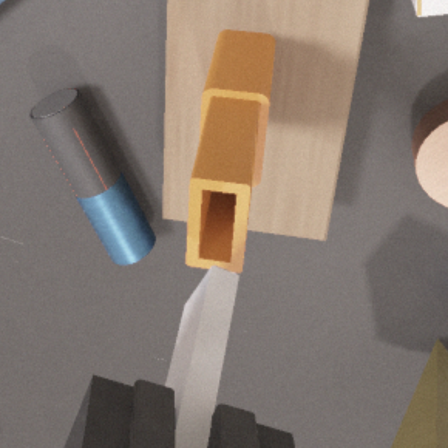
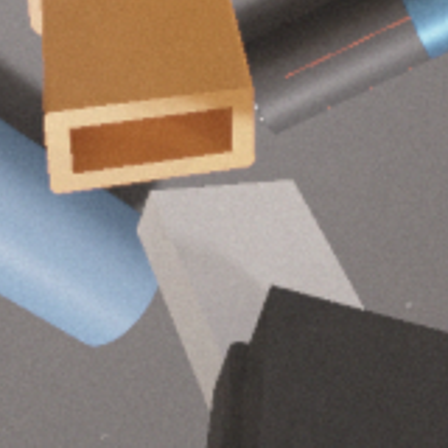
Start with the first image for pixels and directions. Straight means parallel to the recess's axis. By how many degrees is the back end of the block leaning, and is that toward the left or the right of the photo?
2°, toward the left.

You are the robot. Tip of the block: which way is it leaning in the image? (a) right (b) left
a

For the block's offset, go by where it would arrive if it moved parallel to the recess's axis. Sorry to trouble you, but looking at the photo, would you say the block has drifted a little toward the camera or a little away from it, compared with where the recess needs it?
away

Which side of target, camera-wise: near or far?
Far.

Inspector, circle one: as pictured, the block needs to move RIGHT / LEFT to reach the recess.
Left

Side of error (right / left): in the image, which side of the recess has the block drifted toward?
Right

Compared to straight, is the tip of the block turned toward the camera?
Yes

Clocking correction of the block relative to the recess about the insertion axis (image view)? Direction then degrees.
CCW 18 deg

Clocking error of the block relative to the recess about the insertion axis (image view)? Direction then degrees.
CW 18 deg

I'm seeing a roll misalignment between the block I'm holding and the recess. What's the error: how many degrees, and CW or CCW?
18° CW
